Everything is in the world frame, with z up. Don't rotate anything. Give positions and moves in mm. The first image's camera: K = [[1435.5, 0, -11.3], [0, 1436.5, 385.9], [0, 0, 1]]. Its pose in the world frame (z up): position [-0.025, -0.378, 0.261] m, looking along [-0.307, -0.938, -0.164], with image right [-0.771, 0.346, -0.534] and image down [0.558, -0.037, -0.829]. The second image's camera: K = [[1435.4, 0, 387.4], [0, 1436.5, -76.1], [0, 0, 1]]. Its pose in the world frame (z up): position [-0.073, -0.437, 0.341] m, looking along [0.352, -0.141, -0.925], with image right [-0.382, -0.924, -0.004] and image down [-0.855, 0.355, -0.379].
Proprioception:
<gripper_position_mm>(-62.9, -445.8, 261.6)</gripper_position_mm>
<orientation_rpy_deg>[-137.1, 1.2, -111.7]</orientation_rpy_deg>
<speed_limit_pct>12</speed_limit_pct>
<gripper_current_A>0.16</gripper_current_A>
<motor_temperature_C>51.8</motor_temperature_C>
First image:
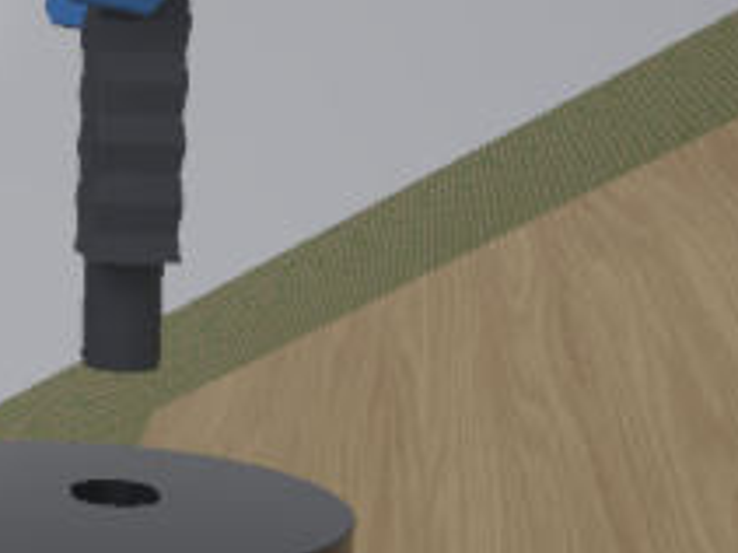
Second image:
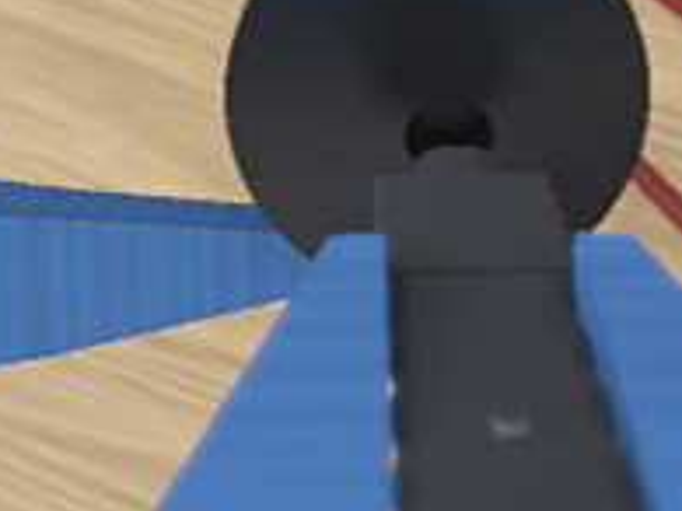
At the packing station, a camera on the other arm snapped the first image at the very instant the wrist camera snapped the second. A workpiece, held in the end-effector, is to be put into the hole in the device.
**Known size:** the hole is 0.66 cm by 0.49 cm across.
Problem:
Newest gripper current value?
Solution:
0.16 A
